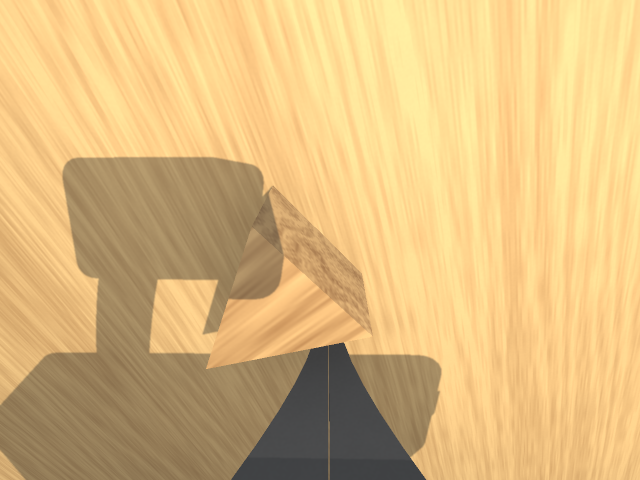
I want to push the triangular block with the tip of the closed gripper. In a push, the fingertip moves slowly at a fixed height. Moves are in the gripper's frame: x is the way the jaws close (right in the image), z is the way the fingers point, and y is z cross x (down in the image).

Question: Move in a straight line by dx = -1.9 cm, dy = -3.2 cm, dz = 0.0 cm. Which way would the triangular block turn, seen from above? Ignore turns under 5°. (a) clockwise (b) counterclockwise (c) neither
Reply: a

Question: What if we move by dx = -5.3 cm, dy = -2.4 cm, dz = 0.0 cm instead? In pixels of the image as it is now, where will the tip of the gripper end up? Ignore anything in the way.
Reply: (153, 283)
